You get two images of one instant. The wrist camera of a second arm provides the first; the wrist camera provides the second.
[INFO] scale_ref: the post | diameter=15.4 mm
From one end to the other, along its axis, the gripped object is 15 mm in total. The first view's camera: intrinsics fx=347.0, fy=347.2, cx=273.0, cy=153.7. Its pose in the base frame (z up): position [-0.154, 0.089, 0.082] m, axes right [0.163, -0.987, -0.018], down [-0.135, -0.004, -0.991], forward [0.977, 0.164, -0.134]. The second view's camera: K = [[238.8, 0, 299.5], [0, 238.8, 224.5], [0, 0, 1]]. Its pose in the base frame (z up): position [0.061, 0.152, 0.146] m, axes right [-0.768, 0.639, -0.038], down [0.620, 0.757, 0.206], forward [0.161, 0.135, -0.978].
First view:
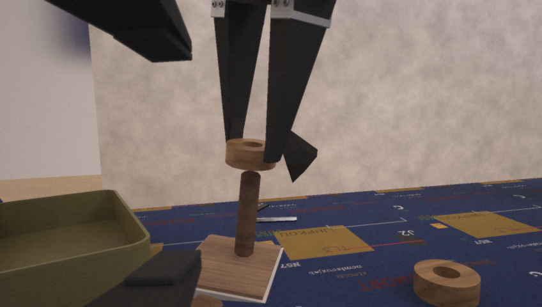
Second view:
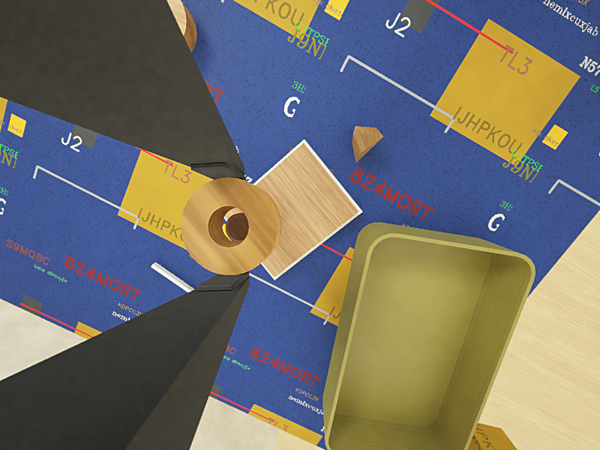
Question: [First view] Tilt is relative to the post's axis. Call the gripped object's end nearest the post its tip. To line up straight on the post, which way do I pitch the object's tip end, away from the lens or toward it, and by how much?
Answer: Toward the lens, 5.7°
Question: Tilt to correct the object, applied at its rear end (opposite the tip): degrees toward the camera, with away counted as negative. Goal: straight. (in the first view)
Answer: -5.7°
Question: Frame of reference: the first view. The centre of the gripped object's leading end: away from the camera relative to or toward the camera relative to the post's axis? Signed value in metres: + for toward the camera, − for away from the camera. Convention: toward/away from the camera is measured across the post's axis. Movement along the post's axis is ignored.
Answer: +0.0046
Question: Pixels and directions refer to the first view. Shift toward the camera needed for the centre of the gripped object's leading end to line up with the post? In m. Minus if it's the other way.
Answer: -0.0046
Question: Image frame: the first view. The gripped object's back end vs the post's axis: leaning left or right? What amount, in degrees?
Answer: 0.0°
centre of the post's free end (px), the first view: (251, 172)
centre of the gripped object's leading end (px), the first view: (250, 163)
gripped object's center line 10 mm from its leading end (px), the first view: (251, 150)
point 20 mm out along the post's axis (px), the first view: (253, 146)
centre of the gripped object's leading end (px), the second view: (239, 225)
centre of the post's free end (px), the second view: (238, 229)
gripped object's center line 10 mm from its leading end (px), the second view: (232, 226)
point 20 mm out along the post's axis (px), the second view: (220, 235)
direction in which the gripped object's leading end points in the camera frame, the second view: [0.05, -0.04, 1.00]
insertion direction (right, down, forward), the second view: [0.12, -0.11, 0.99]
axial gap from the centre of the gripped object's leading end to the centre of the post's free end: 0.0080 m
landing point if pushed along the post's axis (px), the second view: (245, 223)
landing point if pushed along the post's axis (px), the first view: (249, 173)
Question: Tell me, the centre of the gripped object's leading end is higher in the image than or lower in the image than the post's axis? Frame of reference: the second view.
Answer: higher
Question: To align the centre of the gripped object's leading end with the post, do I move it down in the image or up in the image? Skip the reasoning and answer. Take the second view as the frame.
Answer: down
